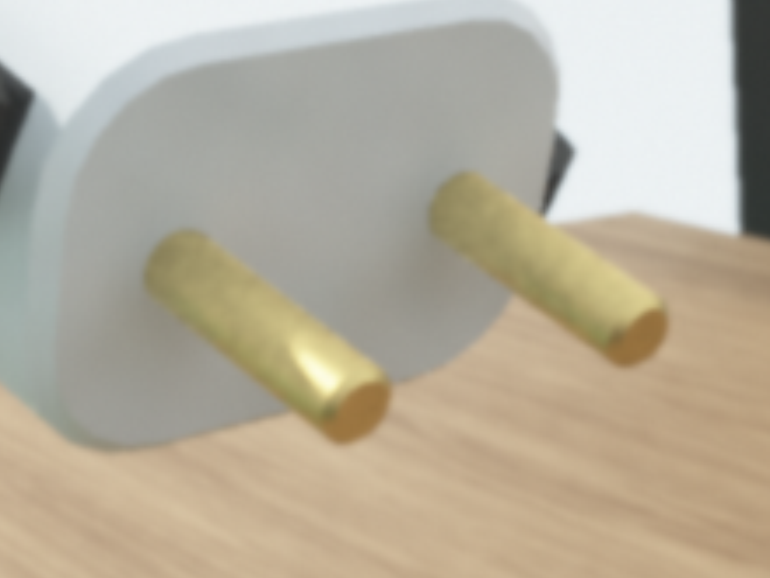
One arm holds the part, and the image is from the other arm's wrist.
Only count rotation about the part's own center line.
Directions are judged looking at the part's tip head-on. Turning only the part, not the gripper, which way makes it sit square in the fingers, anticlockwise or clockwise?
clockwise
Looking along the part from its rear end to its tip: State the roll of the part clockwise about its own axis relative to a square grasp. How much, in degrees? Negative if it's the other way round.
16
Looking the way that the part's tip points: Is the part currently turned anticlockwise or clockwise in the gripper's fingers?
clockwise
